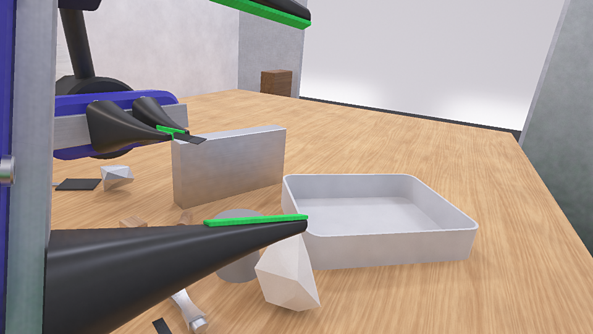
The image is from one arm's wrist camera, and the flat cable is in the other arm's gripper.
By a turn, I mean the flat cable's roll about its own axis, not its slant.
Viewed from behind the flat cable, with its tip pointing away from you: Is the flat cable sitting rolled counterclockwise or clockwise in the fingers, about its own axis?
Clockwise
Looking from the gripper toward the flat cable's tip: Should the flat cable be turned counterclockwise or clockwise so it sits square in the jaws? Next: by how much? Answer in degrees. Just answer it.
Counterclockwise, 15°
